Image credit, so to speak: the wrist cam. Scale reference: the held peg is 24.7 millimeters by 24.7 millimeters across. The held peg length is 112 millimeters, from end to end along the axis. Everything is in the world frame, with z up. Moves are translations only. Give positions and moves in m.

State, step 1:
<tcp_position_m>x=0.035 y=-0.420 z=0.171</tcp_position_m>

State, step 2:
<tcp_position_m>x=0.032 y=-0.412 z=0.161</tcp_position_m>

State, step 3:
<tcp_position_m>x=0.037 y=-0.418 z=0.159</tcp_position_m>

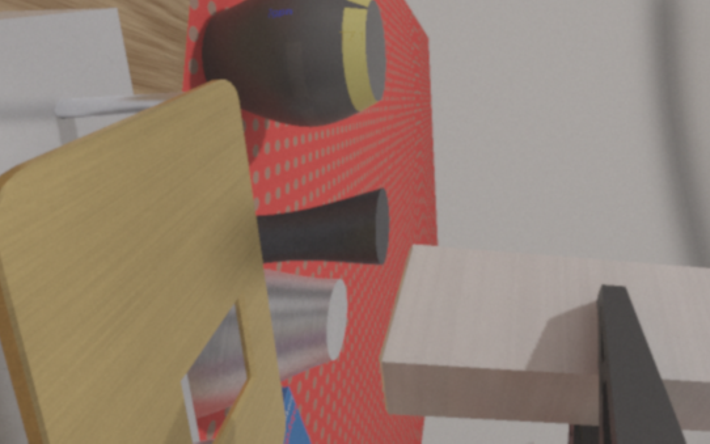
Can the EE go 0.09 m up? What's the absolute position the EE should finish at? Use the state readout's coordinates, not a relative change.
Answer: x=0.037 y=-0.418 z=0.249
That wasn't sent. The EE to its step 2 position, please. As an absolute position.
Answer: x=0.032 y=-0.412 z=0.161
